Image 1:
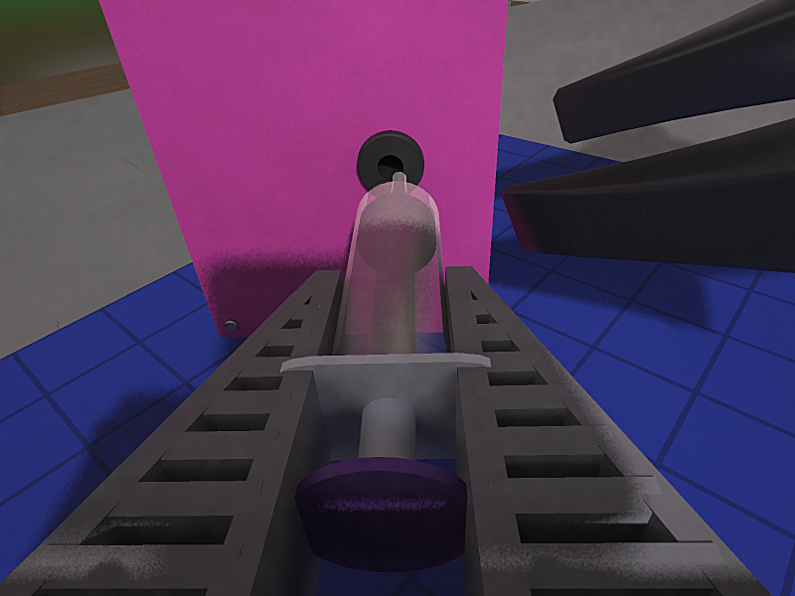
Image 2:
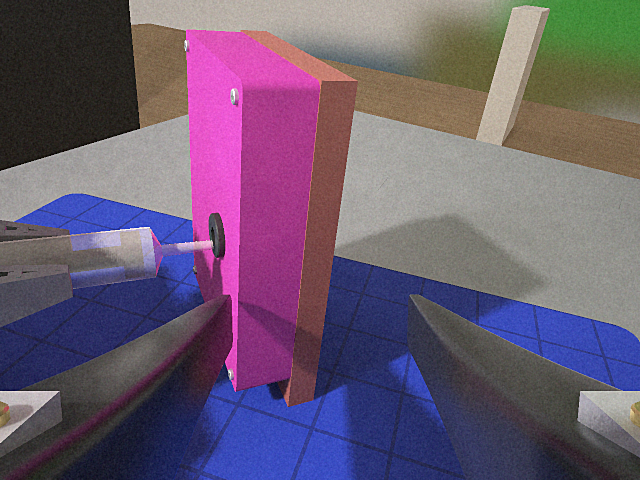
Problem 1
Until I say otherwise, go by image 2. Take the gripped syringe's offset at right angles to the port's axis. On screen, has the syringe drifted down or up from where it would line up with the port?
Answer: Down
